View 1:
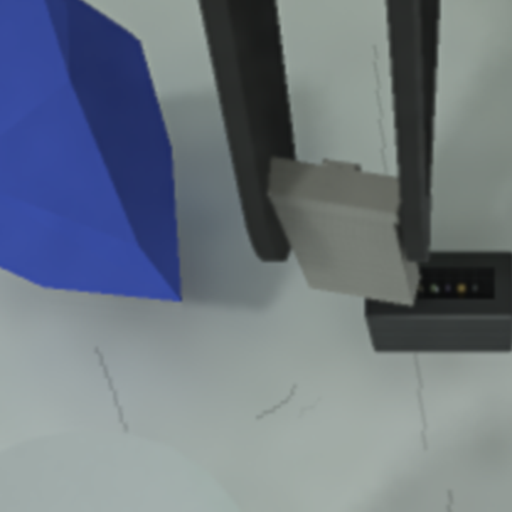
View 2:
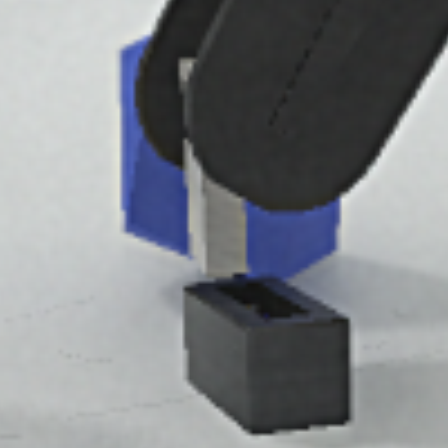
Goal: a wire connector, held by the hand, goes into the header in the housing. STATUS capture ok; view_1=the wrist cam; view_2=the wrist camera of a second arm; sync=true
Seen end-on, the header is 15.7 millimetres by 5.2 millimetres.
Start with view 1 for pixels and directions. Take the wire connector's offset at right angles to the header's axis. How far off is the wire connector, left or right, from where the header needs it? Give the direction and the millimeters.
10.6 mm left

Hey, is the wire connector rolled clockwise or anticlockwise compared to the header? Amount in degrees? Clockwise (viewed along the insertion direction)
Clockwise, 12°

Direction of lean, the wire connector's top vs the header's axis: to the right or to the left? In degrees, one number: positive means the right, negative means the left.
-2

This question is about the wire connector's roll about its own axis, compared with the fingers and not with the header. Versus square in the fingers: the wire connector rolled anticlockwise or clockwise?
Clockwise
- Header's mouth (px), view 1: (440,283)
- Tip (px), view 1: (364,283)
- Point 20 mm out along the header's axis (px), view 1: (432,200)
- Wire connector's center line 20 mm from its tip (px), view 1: (337,199)
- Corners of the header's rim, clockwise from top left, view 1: (386,267), (494,267), (494,299), (385,299)
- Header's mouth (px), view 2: (262,300)
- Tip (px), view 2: (217,265)
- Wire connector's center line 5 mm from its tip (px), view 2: (215,221)
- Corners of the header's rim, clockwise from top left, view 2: (214,287), (258,282), (313,314), (265,319)
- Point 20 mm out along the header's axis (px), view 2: (257,114)
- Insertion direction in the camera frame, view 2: [0.06, 0.97, 0.22]
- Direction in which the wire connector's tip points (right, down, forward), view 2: [0.07, 0.98, 0.18]
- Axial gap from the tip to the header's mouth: 1.8 mm
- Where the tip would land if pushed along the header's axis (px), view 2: (218,280)
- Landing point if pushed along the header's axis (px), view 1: (366,290)

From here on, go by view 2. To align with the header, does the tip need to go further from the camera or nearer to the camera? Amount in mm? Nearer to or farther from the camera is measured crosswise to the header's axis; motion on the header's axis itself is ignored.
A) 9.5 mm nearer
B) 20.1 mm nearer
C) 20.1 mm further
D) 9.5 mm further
A

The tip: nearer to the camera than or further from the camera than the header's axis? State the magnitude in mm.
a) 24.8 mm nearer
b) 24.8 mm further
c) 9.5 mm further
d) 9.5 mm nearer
c
